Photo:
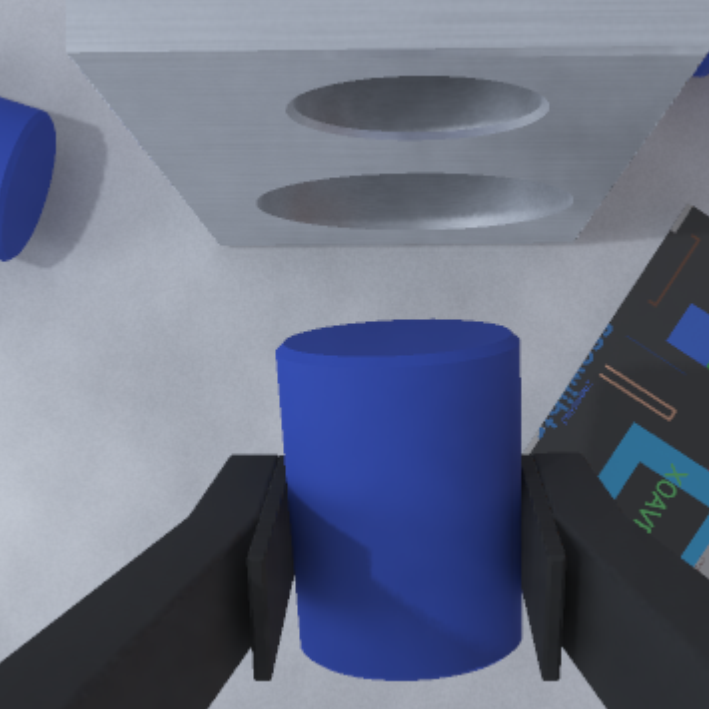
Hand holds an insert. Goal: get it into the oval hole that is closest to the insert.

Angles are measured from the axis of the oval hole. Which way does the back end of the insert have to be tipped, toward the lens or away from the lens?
Toward the lens
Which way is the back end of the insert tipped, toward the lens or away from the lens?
Away from the lens
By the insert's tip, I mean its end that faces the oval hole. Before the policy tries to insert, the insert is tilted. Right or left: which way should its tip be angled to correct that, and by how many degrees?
Right, 2 degrees
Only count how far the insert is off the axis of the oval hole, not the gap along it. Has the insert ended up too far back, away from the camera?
No
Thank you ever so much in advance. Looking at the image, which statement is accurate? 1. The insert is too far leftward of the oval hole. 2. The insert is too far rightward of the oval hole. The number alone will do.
1
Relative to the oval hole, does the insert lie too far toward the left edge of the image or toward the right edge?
It lies too far toward the left edge.
